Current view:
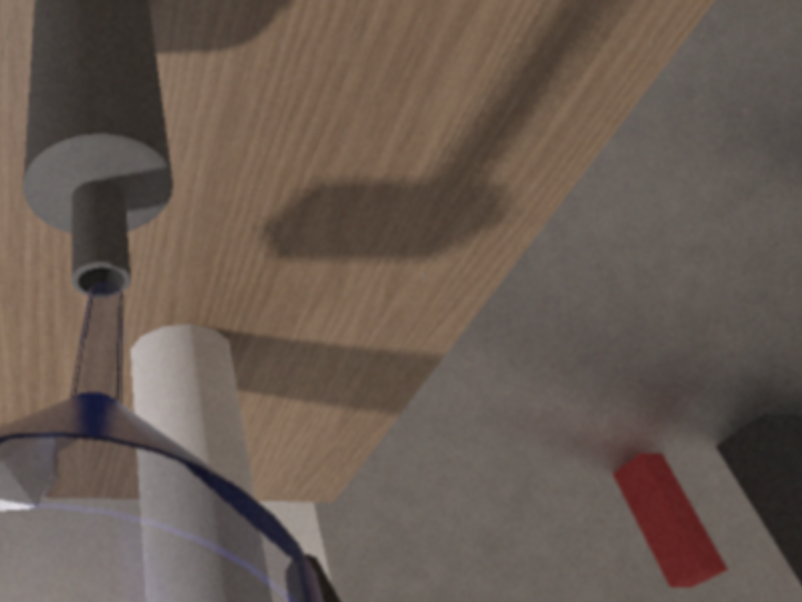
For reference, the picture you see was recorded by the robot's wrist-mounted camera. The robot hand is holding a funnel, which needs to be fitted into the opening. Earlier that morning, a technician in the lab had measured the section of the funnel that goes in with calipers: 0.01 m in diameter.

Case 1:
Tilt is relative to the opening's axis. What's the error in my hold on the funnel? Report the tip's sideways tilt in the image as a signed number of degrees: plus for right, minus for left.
5°
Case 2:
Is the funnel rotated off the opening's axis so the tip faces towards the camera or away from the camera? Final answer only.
Away
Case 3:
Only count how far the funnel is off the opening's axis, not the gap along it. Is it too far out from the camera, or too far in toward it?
Too far in toward the camera, 7.3 mm.
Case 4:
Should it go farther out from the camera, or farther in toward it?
Farther out from the camera, 7.3 mm.
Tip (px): (106, 297)
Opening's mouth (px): (101, 281)
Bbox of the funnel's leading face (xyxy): [88, 281, 123, 311]
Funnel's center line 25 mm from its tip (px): (98, 370)
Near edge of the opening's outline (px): (100, 267)
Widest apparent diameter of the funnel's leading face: 36 px
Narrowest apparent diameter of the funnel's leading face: 30 px
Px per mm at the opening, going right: 4.2
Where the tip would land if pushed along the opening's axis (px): (104, 262)
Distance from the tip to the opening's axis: 7.4 mm
